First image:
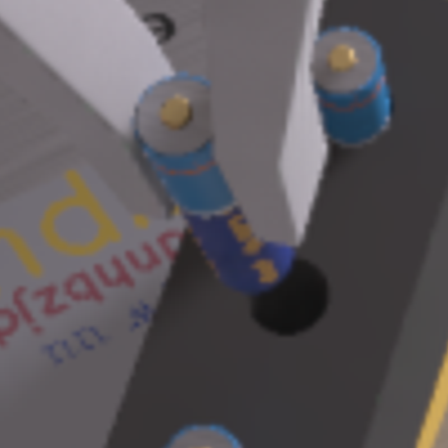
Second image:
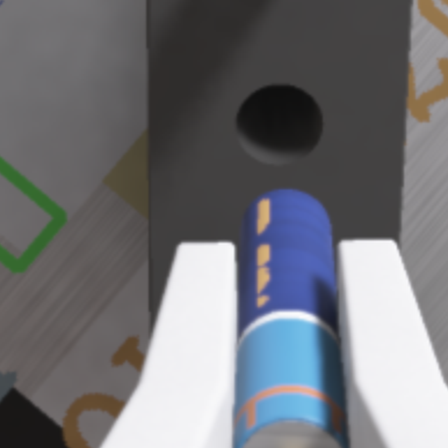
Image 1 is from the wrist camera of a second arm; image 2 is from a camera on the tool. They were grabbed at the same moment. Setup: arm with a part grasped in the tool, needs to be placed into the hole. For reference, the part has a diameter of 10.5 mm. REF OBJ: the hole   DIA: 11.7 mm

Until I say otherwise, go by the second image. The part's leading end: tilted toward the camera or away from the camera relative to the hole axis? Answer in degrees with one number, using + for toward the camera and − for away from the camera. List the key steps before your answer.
If it were straight, the part would be seen about 27° from end-on
It's seen about 28° from end-on
Its back end leans 28 - 27 = 1° away from the camera, so its leading end points toward the camera
So: 1
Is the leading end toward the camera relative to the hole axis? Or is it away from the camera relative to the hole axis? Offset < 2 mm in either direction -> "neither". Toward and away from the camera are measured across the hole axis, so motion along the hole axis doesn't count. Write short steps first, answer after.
The second image: leading end at (285, 228), hole at (279, 124)
The first image: leading end at (253, 256), hole at (288, 296)
Let g be the gap along the axis, d the offset away from the second image's camera, and s the offset to the right in the second image
s ≈ -1.2 mm
In the second image it looks 12.1 mm out along the axis: 0.39 g + 0.92 d + 0.01 s = 12.1
In the first image it looks 6.4 mm out along the axis: 0.36 g - 0.82 d - 0.44 s = 6.4
Solving: g = 23.6 mm, d = 3.2 mm
So: Away
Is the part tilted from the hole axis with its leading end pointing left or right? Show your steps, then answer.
Leading end at (285, 228)
30 mm back along its center line: (289, 375)
If it were straight, that would be at (306, 371)
The difference has a component of 17.3 px left
At about 10.38 px/mm, that's 17.3 / 10.38 = 1.7 mm
Its back end leans asin(1.7 / 30) = 3° that way, so its leading end points right
So: Right
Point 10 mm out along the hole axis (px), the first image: (279, 270)
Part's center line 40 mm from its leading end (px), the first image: (185, 130)
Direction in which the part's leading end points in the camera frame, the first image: [0.15, 0.35, 0.92]
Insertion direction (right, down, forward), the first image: [0.09, 0.35, 0.93]
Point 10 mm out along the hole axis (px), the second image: (284, 155)
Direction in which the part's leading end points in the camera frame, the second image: [0.04, -0.31, 0.95]
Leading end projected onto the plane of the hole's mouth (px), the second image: (273, 147)
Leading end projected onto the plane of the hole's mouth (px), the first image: (276, 316)
